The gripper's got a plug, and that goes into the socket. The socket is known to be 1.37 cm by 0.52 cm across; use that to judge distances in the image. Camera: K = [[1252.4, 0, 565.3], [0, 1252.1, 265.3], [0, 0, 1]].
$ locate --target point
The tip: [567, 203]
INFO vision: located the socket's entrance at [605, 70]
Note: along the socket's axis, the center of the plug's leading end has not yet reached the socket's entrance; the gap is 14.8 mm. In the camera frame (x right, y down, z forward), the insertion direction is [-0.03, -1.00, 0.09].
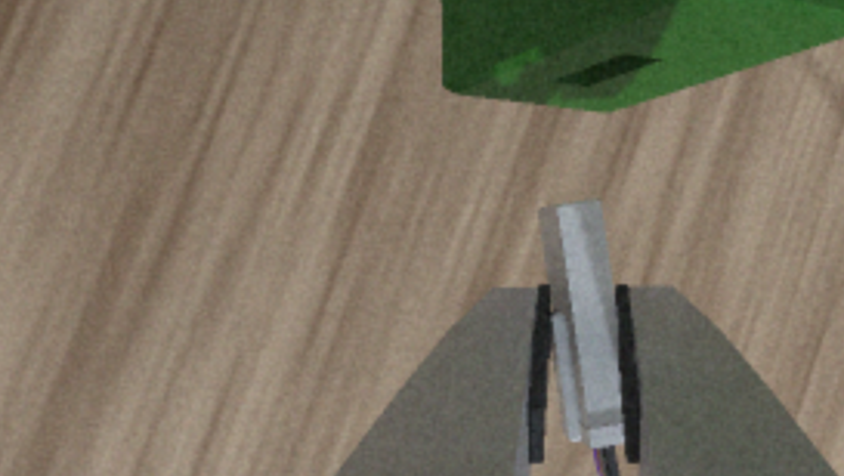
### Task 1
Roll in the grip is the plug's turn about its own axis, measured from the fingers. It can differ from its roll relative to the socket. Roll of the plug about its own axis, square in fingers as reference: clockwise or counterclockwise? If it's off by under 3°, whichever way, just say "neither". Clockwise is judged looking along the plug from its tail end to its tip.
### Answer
clockwise
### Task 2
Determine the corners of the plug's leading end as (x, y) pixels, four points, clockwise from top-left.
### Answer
[537, 208], [557, 204], [600, 197], [576, 202]
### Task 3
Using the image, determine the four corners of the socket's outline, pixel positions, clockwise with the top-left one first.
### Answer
[550, 81], [624, 53], [663, 59], [588, 86]
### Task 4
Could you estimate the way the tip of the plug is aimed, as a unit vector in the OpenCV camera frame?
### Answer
[-0.14, -0.99, -0.04]
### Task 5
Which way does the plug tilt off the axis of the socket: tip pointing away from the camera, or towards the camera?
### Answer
towards
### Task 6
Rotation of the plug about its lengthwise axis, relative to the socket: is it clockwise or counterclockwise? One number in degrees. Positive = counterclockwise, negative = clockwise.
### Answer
25
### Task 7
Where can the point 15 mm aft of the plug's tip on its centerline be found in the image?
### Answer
[587, 343]
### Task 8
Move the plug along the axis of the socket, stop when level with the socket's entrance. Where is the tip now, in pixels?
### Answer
[563, 66]
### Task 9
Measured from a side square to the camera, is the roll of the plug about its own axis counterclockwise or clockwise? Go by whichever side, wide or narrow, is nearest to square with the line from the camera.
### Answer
clockwise
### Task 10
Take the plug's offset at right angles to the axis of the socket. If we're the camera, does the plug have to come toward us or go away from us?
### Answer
away from us
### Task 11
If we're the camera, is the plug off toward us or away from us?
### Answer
toward us
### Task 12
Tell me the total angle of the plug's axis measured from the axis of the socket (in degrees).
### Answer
10
